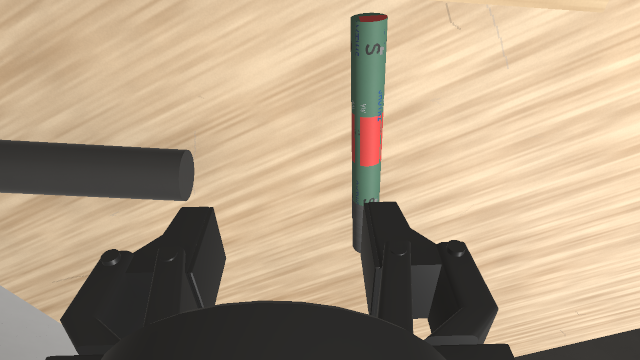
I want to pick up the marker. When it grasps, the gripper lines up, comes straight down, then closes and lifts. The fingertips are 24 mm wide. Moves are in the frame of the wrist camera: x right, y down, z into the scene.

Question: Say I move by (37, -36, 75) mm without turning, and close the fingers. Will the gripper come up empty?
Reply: No.

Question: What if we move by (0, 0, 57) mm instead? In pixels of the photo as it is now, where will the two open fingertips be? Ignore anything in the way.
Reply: (251, 216) and (348, 214)

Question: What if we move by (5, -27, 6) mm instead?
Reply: (240, 154) and (374, 150)

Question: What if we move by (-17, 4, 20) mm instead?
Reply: (190, 235) and (312, 232)

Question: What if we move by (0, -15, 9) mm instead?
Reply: (227, 188) and (359, 185)
